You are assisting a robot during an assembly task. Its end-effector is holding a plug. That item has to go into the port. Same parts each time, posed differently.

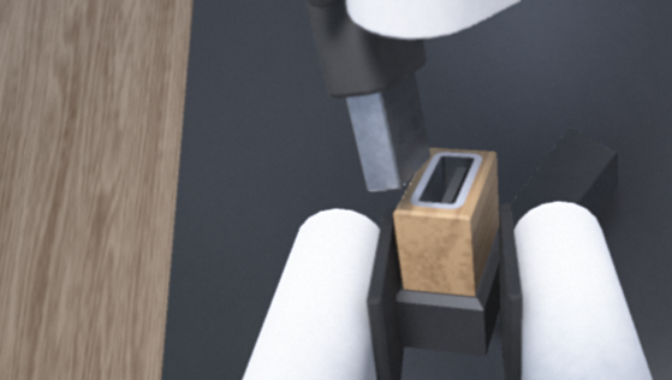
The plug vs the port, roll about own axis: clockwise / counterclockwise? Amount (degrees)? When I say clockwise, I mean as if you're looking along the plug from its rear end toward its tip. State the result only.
1.8° clockwise

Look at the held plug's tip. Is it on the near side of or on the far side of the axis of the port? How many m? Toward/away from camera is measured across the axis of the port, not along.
0.0051 m to the near side
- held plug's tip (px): (401, 174)

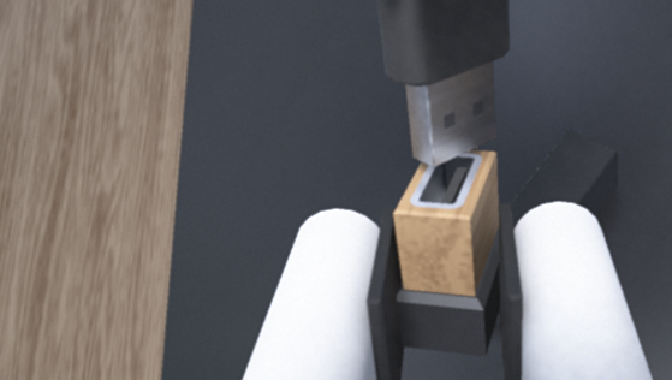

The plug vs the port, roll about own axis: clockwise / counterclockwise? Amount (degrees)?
33.8° clockwise

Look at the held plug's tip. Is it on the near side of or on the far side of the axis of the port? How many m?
0.0043 m to the far side
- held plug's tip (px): (455, 148)

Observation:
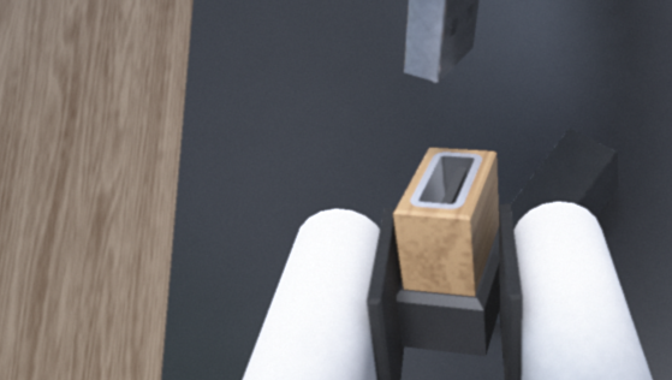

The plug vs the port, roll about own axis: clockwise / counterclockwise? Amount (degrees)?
8.0° clockwise

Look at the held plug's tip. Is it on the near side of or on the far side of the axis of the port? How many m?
0.0001 m to the far side
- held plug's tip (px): (439, 60)
